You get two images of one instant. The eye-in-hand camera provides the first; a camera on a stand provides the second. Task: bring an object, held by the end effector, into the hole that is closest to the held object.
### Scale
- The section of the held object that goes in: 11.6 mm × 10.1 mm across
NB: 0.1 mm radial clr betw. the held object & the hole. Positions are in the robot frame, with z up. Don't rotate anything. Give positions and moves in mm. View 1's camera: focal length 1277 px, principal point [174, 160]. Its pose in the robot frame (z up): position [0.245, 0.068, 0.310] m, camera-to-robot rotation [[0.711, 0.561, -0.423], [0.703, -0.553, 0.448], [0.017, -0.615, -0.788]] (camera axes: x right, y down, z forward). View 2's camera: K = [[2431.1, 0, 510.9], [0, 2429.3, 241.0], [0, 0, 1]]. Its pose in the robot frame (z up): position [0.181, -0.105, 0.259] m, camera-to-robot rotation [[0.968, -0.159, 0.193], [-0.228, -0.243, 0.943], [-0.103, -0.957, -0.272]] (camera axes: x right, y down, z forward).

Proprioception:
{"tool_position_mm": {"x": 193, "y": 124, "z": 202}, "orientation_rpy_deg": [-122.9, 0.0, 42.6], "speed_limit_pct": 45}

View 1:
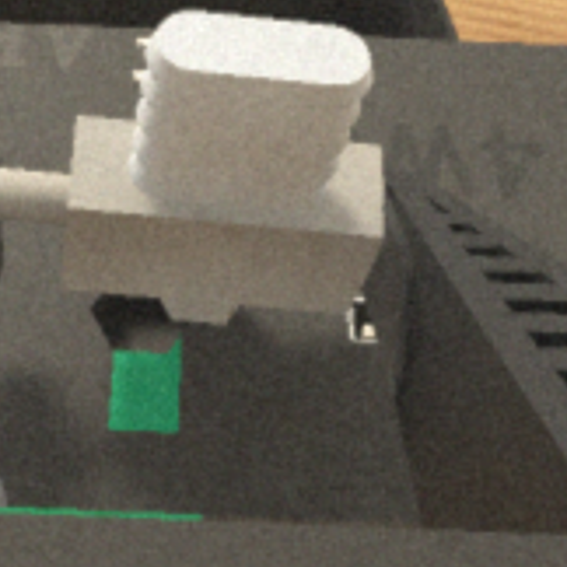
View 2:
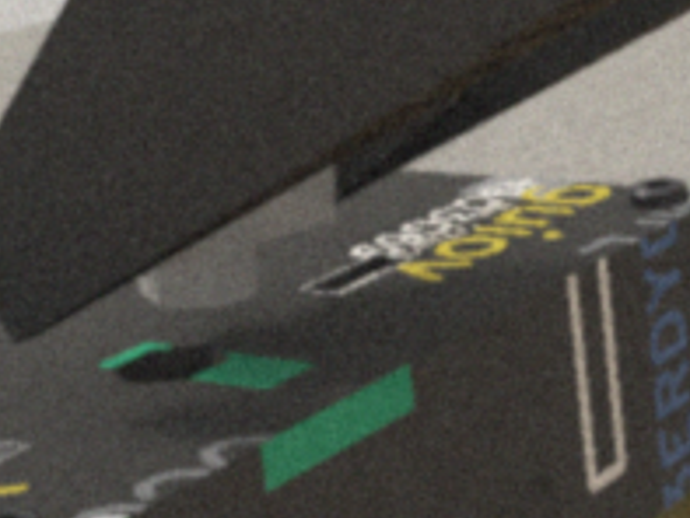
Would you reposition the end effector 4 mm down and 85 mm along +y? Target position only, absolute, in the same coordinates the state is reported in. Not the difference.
{"x": 193, "y": 209, "z": 198}
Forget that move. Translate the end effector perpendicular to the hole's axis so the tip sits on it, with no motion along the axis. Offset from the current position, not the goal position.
{"x": -4, "y": -5, "z": 0}
